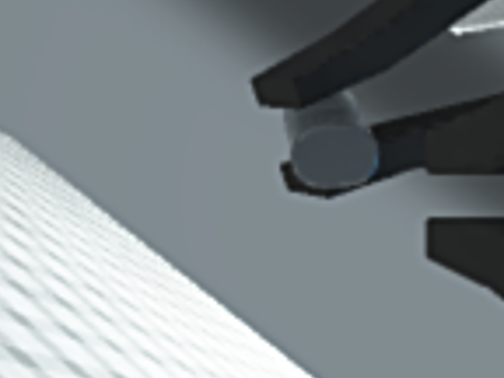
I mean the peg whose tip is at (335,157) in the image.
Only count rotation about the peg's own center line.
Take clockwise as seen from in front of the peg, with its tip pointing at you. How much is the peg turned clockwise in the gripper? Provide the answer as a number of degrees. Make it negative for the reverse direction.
+15
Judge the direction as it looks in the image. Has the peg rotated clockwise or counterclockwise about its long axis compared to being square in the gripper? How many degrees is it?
Clockwise, 15°
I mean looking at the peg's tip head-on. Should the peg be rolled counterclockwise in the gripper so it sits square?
Yes
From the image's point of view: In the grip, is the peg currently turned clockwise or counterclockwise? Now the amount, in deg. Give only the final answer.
Clockwise, 15°
